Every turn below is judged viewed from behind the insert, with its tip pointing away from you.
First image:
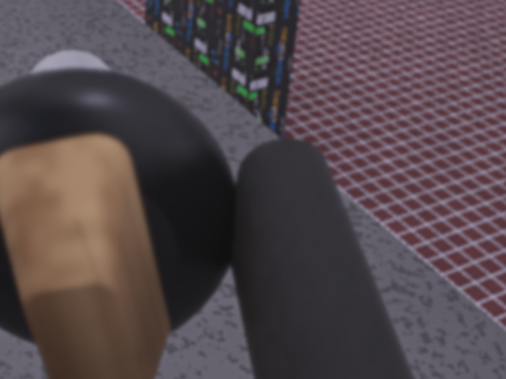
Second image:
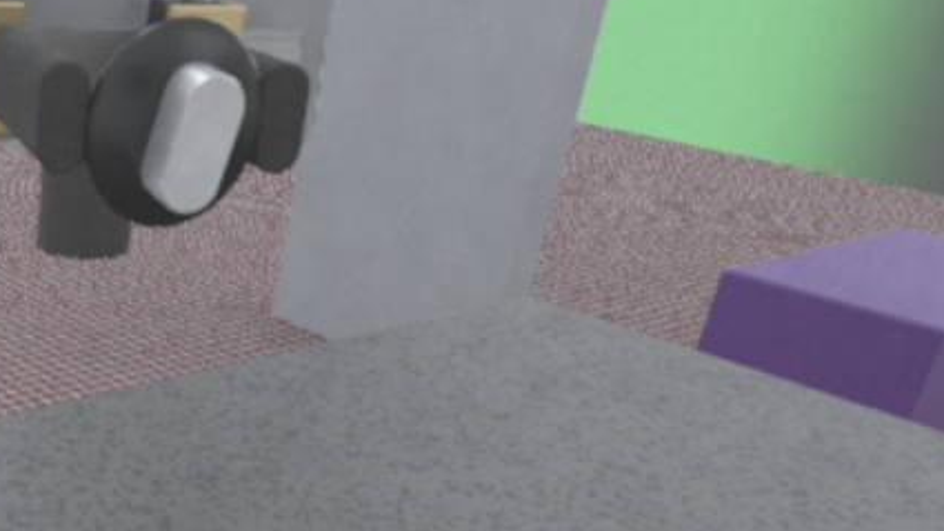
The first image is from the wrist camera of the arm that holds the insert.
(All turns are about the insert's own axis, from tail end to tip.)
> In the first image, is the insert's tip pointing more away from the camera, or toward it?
away

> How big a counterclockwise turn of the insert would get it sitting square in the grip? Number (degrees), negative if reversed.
-12.4

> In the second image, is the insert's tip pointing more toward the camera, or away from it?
toward
